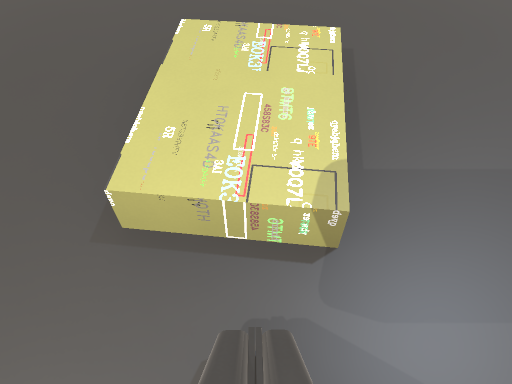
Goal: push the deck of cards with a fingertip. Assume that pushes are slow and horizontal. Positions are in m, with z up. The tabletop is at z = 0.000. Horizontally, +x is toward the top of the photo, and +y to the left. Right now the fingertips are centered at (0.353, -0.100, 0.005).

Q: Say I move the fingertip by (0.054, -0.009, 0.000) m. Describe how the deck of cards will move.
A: It slides, and turns counterclockwise by about 15° (seen from above).
